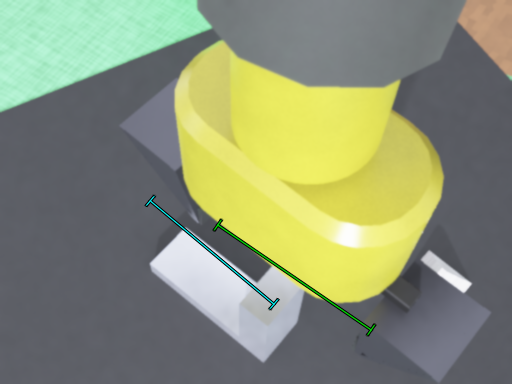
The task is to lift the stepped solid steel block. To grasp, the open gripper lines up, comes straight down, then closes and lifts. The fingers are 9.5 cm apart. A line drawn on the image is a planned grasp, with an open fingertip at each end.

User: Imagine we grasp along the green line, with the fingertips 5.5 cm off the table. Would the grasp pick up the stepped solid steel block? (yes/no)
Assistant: yes
